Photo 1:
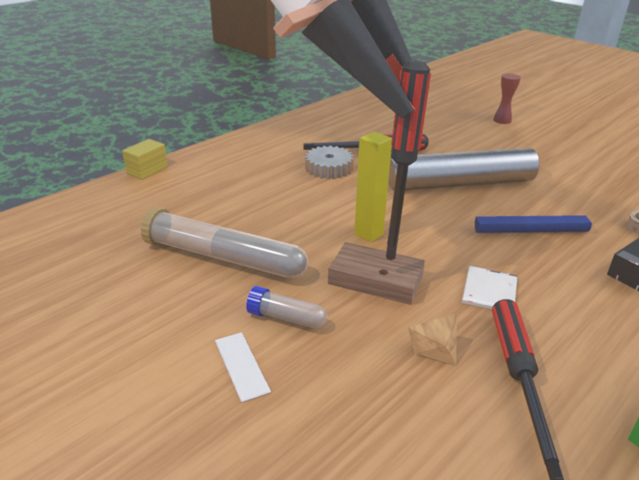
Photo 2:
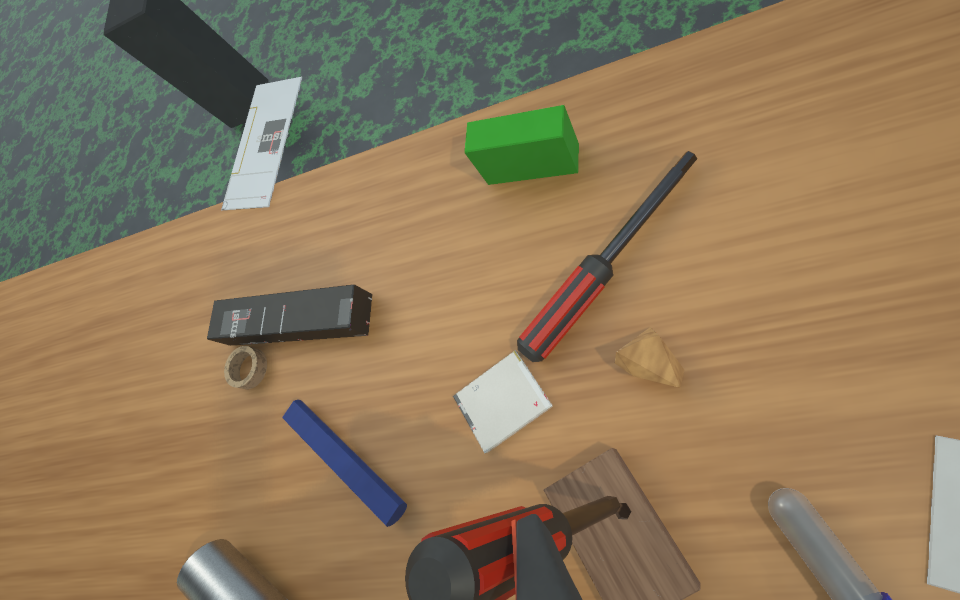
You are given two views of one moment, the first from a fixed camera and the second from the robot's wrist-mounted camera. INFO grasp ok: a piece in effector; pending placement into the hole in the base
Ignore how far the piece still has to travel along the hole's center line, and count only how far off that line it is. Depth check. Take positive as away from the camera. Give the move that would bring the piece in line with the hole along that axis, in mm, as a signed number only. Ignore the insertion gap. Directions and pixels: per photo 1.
+0.6
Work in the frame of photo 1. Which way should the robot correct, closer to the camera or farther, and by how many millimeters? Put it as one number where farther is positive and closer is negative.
+0.6 mm
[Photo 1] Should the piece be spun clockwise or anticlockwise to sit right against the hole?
anticlockwise
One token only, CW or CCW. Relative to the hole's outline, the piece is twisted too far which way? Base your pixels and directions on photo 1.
CW
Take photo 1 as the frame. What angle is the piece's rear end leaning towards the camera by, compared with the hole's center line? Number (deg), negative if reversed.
-8
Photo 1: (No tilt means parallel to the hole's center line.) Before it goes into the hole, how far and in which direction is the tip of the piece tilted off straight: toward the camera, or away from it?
8° toward the camera
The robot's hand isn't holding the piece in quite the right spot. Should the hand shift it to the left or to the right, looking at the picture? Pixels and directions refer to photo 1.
It should shift it to the left.
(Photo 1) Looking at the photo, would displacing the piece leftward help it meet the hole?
Yes
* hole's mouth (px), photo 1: [383, 272]
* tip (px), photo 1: [390, 258]
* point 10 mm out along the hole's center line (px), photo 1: [384, 259]
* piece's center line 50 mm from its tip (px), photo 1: [400, 184]
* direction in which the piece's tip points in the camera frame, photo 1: [-0.07, 0.89, 0.44]
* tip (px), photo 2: [612, 504]
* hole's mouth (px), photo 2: [622, 511]
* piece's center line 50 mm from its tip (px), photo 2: [566, 524]
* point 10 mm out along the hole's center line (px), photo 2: [618, 512]
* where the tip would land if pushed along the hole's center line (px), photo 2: [616, 502]
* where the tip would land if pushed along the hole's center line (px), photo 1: [388, 273]
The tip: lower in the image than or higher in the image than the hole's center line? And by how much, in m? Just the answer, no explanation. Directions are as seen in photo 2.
higher, 0.0030 m
